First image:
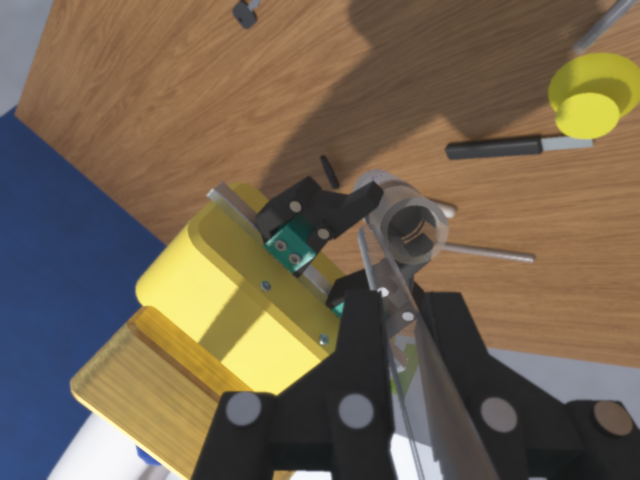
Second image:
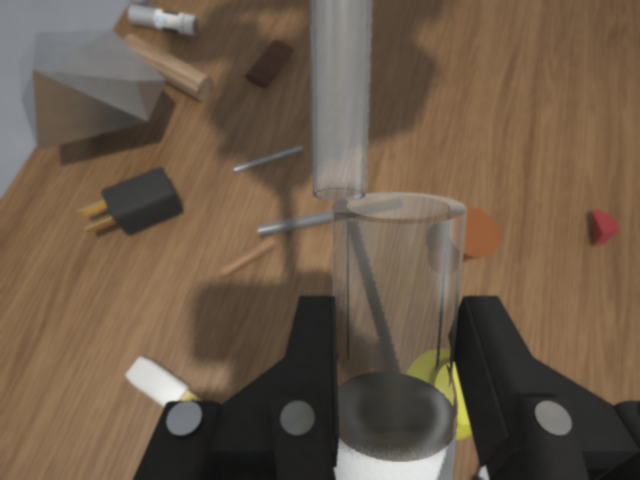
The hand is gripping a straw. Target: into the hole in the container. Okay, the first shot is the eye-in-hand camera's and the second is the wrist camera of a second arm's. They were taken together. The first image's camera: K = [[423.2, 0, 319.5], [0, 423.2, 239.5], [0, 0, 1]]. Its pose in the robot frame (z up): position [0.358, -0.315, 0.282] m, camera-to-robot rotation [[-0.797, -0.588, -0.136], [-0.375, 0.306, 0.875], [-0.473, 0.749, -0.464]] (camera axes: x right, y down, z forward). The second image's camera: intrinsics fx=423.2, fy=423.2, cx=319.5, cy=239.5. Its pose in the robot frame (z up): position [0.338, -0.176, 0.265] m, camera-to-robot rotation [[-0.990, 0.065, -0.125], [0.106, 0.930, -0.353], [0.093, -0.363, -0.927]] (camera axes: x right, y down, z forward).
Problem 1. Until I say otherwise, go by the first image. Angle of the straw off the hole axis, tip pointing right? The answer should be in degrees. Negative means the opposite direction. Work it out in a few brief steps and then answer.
Tip at (369, 235)
50 mm back along its center line: (392, 298)
If it were straight, that would be at (395, 290)
The difference has a component of 2.7 px left
At about 4.87 px/mm, that's 2.7 / 4.87 = 0.6 mm
Its rear end leans asin(0.6 / 50) = 1° that way, so its tip points right
Final answer: +1
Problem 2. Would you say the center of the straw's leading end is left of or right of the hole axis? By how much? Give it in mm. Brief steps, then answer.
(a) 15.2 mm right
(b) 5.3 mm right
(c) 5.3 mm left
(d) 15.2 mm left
Tip at (369, 235), hole at (413, 231)
Gap along the axis ≈ 4.6 mm
Pushed straight in, it lands at (367, 232)
Its miss has a component of 46.0 px left
Scale that way ≈ 3.03 px/mm
Offset = 46.0 / 3.03 = 15.2 mm
Final answer: d
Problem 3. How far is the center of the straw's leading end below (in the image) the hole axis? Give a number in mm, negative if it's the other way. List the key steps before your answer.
Tip at (369, 235), hole at (413, 231)
Gap along the axis ≈ 4.6 mm
Pushed straight in, it lands at (367, 232)
Its miss has a component of 0.8 px down in the image
Scale that way ≈ 2.96 px/mm
Offset = 0.8 / 2.96 = 0.3 mm
Final answer: +0.3
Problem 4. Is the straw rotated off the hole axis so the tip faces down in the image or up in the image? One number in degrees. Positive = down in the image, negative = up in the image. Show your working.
Tip at (369, 235)
50 mm back along its center line: (392, 298)
If it were straight, that would be at (395, 290)
The difference has a component of 8.4 px down in the image
At about 4.58 px/mm, that's 8.4 / 4.58 = 1.8 mm
Its rear end leans asin(1.8 / 50) = 2° that way, so its tip points up in the image
Final answer: -2
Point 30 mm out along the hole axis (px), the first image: (437, 256)
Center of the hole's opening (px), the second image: (397, 205)
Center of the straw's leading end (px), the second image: (339, 194)
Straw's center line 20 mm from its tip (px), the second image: (340, 42)
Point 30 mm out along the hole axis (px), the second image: (404, 11)
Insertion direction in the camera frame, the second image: [0.02, 0.95, 0.31]
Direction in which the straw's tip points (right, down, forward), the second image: [0.00, 0.94, 0.34]
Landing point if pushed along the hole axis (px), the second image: (339, 224)
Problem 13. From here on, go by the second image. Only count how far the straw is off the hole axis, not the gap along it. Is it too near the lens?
Yes
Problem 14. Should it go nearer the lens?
No
